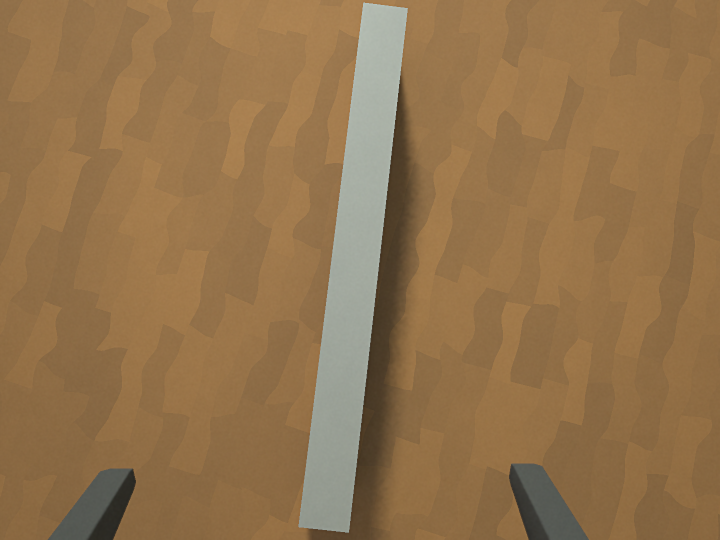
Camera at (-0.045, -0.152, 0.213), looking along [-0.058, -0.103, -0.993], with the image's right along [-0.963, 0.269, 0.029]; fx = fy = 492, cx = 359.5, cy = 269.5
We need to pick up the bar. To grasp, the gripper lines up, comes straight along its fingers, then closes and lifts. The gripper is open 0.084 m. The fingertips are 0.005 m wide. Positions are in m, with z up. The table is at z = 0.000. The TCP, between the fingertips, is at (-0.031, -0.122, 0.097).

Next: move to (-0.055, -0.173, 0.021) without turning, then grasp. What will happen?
It's held firmly, and lifts cleanly.

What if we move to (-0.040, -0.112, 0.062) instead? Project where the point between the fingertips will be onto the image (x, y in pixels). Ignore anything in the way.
(367, 461)
